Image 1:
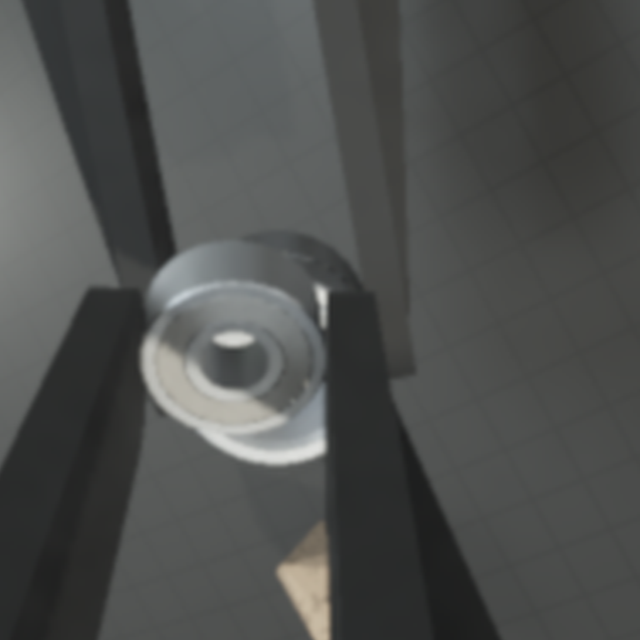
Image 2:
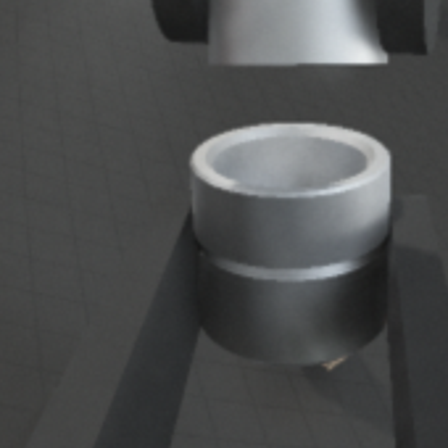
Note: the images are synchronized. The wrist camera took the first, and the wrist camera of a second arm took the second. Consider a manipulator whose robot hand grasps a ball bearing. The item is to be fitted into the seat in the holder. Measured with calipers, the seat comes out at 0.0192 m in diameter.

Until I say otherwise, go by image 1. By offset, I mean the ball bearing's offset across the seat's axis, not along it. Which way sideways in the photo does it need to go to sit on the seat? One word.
right
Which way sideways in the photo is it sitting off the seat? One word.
left
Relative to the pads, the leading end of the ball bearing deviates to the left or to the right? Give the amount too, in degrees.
Left, 3 degrees
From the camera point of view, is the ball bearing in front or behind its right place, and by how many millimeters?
In front, 11 mm
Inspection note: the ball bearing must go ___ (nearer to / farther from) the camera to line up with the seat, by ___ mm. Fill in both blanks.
Farther from, 11 mm
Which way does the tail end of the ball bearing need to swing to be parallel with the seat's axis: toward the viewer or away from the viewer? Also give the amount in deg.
Toward, 15 degrees
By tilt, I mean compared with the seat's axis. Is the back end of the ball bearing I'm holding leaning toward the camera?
No.
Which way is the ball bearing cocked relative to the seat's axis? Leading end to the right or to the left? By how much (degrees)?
Left, 5 degrees
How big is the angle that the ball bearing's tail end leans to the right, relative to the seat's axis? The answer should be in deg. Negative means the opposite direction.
5
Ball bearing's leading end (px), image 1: (233, 317)
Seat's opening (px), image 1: (274, 373)
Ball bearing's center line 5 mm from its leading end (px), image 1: (233, 343)
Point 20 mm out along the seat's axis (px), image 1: (270, 438)
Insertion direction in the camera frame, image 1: [-0.01, -0.06, 1.00]
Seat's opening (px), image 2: (290, 154)
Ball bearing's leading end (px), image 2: (298, 63)
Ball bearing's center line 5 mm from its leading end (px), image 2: (297, 16)
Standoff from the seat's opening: 0.015 m
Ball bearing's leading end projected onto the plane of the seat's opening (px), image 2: (300, 194)
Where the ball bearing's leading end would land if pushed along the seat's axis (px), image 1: (240, 278)
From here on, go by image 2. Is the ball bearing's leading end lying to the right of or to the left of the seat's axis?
Right
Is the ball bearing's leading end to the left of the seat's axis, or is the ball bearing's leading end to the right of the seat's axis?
Right
